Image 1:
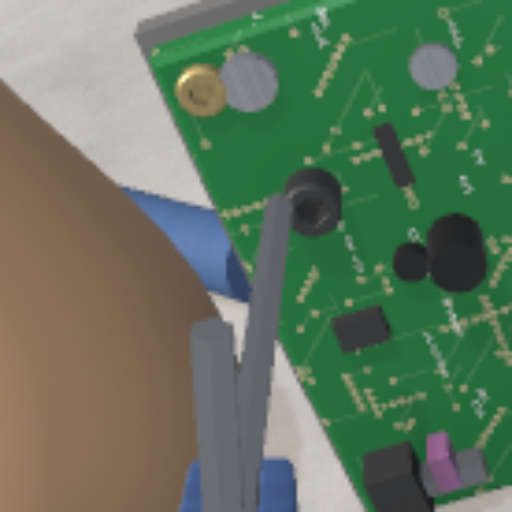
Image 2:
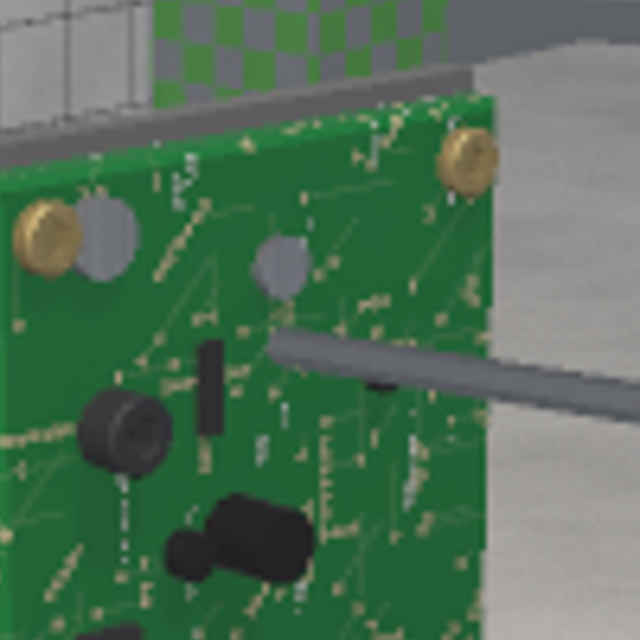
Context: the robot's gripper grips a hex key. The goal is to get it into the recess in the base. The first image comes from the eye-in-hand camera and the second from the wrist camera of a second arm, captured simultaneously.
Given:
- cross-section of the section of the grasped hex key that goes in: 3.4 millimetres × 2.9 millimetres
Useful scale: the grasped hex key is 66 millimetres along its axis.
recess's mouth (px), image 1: (311, 212)
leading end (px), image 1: (279, 204)
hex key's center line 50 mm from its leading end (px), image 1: (243, 465)
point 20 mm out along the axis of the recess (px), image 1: (307, 297)
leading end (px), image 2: (278, 346)
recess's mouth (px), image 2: (144, 438)
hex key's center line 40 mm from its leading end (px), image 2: (618, 400)
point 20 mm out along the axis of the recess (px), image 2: (290, 479)
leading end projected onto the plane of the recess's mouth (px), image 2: (151, 315)
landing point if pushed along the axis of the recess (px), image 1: (286, 136)
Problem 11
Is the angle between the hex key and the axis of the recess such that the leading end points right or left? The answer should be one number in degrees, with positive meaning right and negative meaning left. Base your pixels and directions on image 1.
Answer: 1
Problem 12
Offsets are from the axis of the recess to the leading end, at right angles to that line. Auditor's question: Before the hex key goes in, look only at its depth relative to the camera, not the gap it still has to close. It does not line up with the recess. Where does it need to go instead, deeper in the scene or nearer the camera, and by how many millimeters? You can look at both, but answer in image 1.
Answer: Deeper in the scene, 10.6 mm
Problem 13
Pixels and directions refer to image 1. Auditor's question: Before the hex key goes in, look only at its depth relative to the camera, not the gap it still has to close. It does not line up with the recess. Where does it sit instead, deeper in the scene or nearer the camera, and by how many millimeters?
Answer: Nearer the camera, 10.6 mm
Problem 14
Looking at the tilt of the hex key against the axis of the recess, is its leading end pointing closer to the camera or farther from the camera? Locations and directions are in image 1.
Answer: farther
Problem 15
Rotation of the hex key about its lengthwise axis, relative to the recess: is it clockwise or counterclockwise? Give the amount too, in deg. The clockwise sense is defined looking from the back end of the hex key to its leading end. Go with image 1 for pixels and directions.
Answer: Hard to tell from this view: probably between 39° clockwise and 1° clockwise. A closer look or another angle would help.
